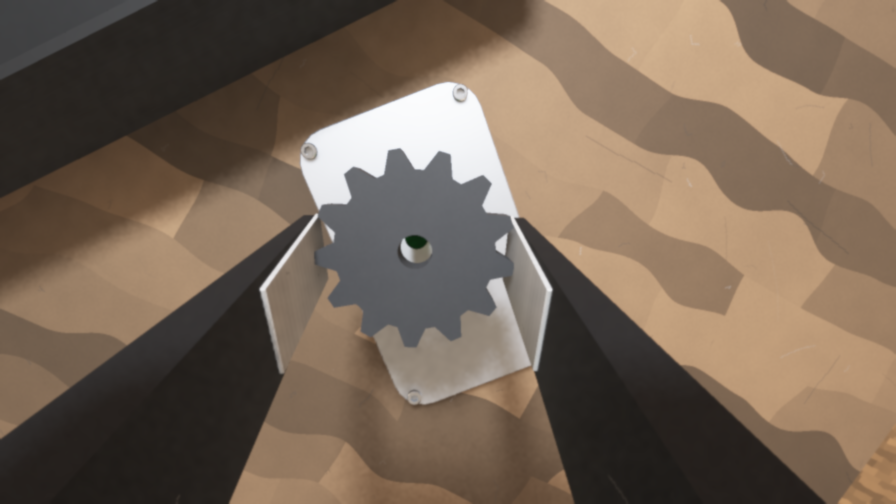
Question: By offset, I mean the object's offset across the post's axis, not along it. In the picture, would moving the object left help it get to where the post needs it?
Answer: Yes

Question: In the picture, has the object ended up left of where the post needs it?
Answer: No
